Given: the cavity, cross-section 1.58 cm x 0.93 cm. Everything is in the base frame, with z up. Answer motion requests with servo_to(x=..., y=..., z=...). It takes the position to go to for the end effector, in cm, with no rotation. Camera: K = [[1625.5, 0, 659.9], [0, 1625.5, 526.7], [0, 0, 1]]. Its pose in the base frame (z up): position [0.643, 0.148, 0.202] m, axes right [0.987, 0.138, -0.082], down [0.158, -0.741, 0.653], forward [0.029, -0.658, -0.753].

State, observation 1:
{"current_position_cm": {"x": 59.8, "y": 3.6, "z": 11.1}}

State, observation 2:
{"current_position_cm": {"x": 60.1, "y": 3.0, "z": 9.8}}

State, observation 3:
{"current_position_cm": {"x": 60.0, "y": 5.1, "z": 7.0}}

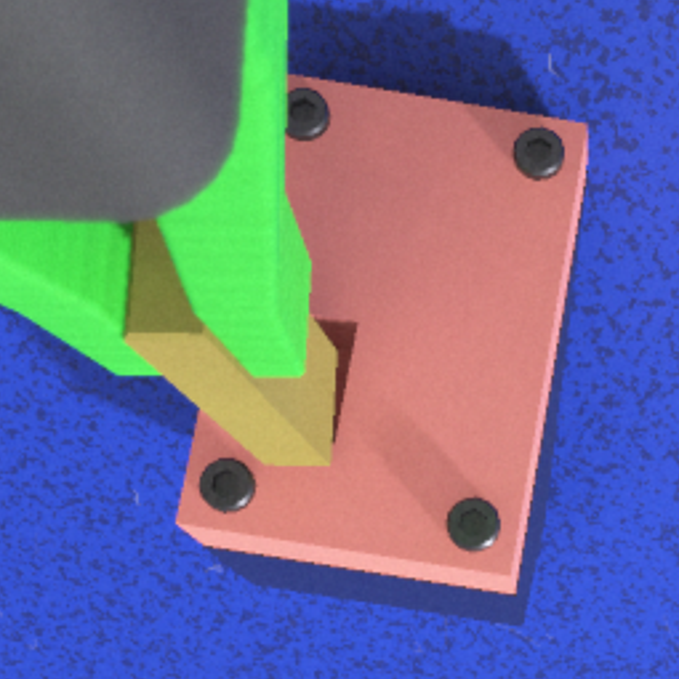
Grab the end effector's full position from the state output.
{"x": 60.0, "y": 5.1, "z": 7.0}
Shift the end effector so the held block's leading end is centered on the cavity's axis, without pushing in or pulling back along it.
servo_to(x=60.0, y=5.4, z=6.6)
